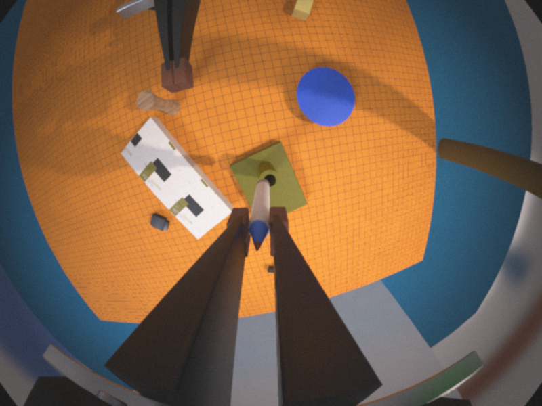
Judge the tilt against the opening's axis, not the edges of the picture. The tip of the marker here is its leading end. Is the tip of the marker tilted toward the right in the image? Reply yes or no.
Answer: yes
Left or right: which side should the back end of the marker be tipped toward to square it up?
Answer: Right
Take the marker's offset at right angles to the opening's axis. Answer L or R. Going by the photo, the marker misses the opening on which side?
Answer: L
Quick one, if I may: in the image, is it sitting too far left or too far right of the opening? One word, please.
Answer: left
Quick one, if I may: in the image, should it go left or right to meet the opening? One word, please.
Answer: right
